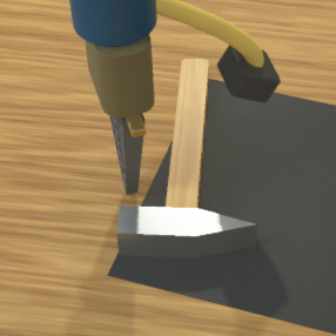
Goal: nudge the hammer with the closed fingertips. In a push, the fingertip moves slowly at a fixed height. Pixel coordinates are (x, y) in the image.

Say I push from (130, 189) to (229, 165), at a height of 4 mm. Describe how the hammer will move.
It slides, and turns clockwise by about 35° (seen from above).

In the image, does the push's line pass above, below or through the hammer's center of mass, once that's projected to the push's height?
Above it

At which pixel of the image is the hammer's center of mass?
(176, 222)

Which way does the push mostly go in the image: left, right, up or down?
right
